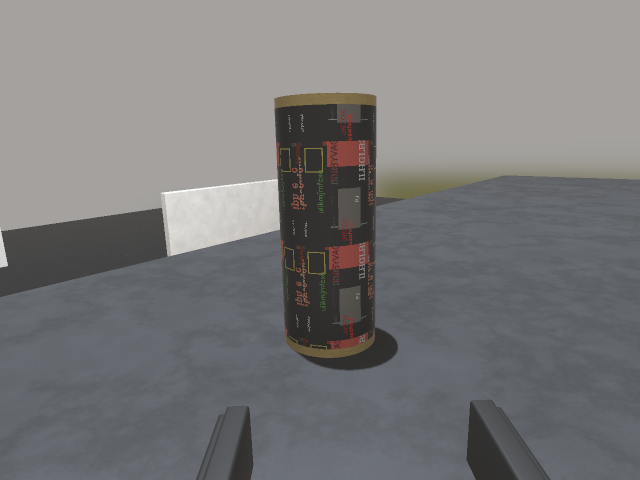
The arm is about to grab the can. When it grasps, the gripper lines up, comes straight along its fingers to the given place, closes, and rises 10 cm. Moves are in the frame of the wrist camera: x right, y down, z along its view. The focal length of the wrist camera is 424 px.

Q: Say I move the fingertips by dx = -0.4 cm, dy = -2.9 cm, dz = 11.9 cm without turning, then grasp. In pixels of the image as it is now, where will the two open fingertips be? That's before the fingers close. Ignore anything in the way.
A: (279, 287) and (387, 284)

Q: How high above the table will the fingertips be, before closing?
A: 3.3 cm

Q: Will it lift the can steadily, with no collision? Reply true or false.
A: true
